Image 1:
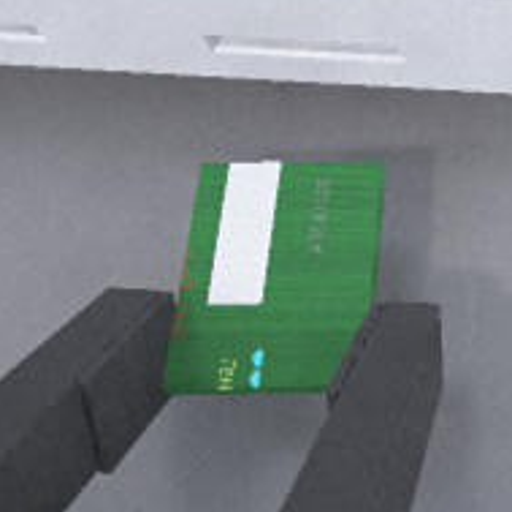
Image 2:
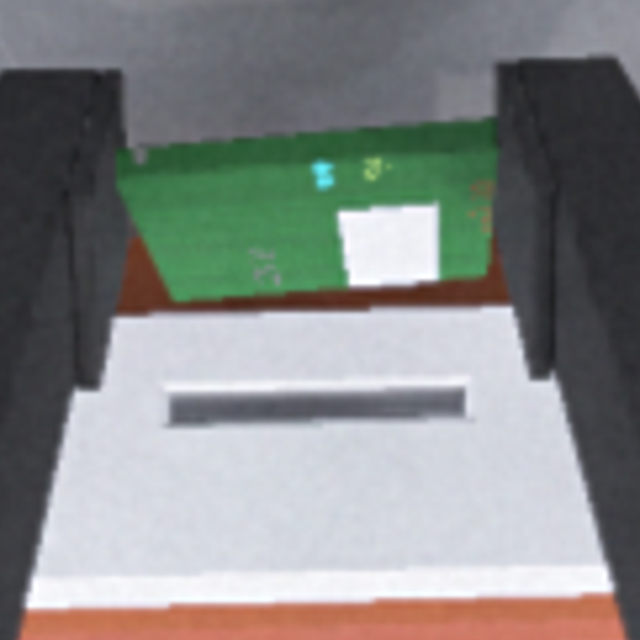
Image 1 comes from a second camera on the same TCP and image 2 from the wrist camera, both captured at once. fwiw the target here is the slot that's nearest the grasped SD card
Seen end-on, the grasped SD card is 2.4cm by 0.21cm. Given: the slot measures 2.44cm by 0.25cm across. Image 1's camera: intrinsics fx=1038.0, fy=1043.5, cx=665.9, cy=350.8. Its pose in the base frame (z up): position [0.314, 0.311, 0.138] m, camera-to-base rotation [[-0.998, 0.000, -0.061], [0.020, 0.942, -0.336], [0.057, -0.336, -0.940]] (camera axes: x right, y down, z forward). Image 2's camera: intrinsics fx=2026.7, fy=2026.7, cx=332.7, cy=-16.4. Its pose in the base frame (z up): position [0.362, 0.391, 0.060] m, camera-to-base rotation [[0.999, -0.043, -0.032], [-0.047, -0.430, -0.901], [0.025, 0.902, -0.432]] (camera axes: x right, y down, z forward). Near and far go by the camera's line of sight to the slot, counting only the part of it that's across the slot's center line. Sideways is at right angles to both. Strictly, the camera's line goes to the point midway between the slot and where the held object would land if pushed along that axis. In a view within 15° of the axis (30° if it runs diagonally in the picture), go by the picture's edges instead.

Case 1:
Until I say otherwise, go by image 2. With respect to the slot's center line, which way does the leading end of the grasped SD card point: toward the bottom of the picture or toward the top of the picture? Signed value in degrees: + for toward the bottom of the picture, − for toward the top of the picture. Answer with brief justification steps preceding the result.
Leading end at (329, 275)
30 mm back along its center line: (307, 157)
If it were straight, that would be at (330, 133)
The difference has a component of 24.0 px toward the bottom of the picture
At about 14.78 px/mm, that's 24.0 / 14.78 = 1.6 mm
Its tail end leans asin(1.6 / 30) = 3° that way, so its leading end points toward the top of the picture
Final answer: -3
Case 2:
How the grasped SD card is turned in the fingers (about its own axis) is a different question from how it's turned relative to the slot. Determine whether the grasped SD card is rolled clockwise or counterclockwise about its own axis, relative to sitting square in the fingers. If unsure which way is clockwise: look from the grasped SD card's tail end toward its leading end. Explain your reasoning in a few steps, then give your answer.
Across its leading end, its midline runs from (174, 288) to (485, 262)
Square in the fingers, that would run from (174, 281) to (486, 270)
So it's rolled about 3° counterclockwise
Final answer: counterclockwise
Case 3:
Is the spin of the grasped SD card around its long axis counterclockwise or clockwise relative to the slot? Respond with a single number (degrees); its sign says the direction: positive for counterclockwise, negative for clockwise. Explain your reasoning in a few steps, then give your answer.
Across its leading end, its midline runs from (174, 288) to (485, 262)
Matched to the slot, that would run from (174, 281) to (485, 270)
So it's rolled about 3° counterclockwise
Final answer: 3
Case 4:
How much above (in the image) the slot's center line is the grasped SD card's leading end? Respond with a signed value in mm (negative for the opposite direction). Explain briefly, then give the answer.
Leading end at (329, 275), slot at (317, 402)
Gap along the axis ≈ 13.9 mm
Pushed straight in, it lands at (329, 326)
Its miss has a component of 75.8 px toward the top of the picture
Scale that way ≈ 11.93 px/mm
Offset = 75.8 / 11.93 = 6.4 mm
Final answer: 6.4
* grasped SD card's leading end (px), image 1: (294, 165)
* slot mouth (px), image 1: (306, 49)
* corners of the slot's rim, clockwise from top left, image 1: (209, 37), (397, 49), (400, 60), (215, 49)
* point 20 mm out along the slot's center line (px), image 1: (282, 183)
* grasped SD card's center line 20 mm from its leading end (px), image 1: (276, 301)
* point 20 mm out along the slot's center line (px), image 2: (316, 334)
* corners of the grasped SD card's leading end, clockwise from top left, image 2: (173, 275), (484, 249), (486, 276), (174, 302)
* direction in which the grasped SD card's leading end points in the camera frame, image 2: [0.05, 0.38, 0.92]
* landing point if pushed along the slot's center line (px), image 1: (310, 76)
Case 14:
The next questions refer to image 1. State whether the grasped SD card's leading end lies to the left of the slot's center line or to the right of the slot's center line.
right
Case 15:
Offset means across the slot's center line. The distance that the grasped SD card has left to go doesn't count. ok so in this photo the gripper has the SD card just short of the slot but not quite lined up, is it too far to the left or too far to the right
too far to the right
